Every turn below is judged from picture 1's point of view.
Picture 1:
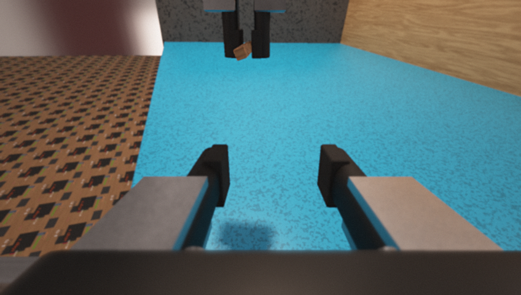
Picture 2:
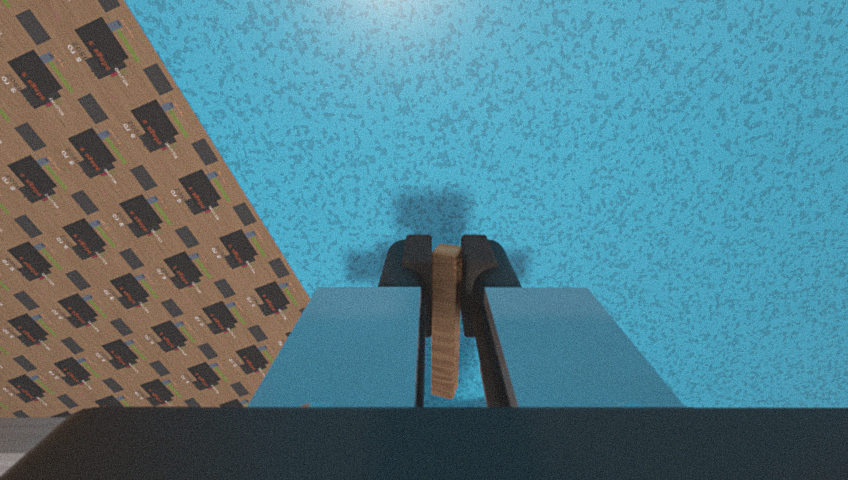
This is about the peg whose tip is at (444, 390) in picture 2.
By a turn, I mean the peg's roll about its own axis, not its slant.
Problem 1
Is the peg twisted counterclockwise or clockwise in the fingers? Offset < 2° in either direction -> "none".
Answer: Counterclockwise
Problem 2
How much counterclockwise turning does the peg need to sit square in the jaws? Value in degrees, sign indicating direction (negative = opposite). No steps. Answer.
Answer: -19
